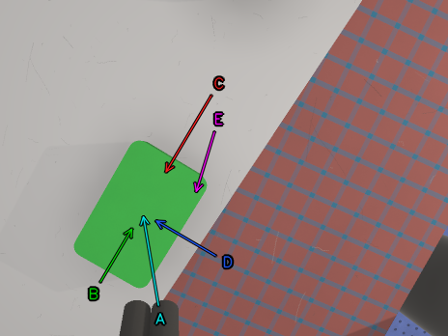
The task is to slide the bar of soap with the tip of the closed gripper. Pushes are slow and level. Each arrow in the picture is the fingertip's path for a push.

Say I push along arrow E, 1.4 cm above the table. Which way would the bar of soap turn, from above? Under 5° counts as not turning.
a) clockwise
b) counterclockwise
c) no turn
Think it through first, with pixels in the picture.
The push goes from (214, 131) to (196, 191).
In the picture, it goes mostly down.
The center of mass is at (141, 212).
The push's line passes right of the center of mass.
Pushing down, right of the center of mass, turns it clockwise.
Answer: a
